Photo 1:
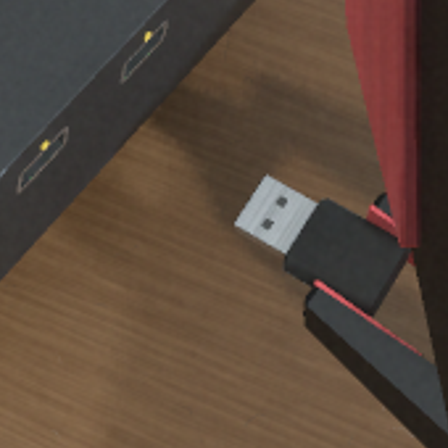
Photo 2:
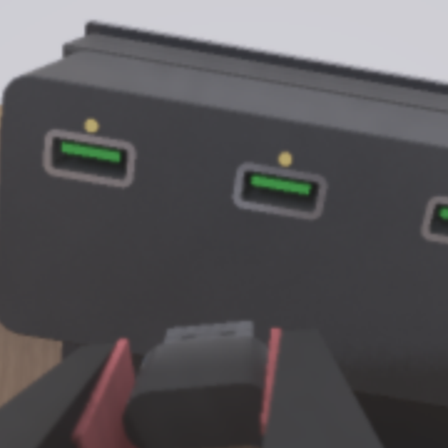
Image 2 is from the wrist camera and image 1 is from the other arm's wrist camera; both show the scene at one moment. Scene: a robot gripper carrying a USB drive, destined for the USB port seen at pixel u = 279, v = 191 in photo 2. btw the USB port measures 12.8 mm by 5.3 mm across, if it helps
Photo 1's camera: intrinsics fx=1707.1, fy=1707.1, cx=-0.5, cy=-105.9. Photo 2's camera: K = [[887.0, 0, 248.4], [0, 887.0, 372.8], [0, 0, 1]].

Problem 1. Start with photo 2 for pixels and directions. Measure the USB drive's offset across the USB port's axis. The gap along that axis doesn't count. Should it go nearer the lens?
Yes

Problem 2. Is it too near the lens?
No

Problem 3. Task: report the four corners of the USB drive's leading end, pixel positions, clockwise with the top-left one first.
[167, 328], [252, 320], [256, 350], [171, 358]

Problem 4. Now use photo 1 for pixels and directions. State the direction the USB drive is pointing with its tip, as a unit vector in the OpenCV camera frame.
[-0.79, -0.41, 0.46]

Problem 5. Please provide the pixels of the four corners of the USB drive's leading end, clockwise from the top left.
[265, 173], [267, 181], [235, 231], [233, 223]

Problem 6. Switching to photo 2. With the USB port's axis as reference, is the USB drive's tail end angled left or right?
Right

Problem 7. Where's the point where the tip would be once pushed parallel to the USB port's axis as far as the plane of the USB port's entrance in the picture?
[230, 267]

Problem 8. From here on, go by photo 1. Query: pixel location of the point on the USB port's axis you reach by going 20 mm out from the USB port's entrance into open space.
[226, 107]

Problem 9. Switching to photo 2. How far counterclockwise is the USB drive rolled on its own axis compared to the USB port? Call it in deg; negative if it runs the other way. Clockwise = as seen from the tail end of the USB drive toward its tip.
15.0

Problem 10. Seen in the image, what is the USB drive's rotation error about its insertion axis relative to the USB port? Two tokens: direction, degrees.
anticlockwise 15.0

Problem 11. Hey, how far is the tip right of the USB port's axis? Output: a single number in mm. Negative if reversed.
-5.7

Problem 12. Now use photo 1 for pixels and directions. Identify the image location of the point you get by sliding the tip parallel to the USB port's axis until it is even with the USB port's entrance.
[119, 110]

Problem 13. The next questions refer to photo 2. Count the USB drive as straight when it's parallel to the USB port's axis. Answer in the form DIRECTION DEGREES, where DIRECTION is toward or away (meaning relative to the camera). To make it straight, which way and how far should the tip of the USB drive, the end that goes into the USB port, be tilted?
toward 7.1

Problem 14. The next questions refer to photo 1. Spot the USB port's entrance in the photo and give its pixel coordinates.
[144, 51]

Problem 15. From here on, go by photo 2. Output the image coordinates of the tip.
[212, 339]

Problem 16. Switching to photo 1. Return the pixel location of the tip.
[250, 202]

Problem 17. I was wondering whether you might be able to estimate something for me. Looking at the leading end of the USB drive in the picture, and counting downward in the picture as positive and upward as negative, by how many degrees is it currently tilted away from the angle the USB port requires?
+5.2°

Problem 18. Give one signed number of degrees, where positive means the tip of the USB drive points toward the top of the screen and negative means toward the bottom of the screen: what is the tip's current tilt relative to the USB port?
-5.2
